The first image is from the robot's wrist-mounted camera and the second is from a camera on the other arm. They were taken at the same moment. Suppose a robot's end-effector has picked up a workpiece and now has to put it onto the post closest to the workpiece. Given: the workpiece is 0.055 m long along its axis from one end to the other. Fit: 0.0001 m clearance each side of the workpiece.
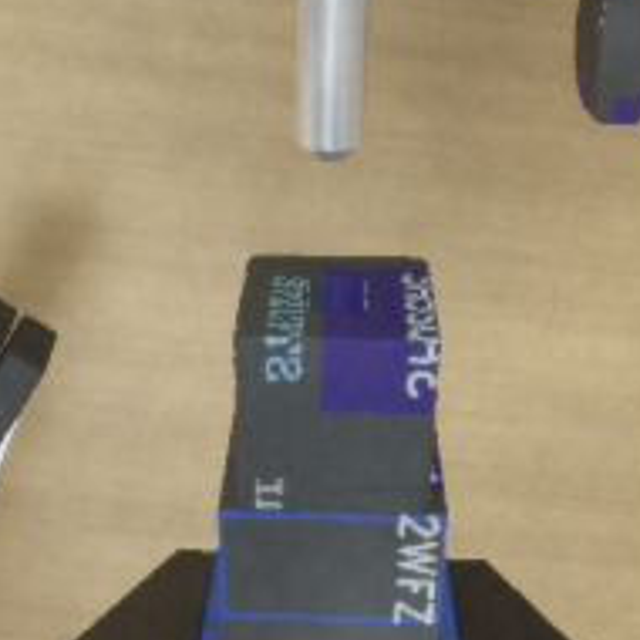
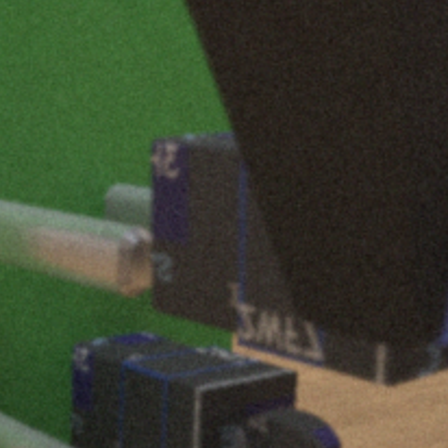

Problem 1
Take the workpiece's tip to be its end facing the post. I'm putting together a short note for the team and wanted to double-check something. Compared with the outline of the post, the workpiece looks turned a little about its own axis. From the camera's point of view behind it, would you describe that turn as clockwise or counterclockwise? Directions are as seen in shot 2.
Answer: Counterclockwise
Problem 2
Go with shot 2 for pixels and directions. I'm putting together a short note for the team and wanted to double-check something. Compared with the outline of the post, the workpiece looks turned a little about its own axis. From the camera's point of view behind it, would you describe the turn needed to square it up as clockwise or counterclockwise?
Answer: Clockwise
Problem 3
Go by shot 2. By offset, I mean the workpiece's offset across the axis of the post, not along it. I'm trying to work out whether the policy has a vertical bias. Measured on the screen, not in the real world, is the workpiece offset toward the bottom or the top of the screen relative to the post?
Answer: Top
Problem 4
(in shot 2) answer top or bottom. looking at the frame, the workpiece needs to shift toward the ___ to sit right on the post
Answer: bottom
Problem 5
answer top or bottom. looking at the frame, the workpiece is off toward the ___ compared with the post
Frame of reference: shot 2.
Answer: top
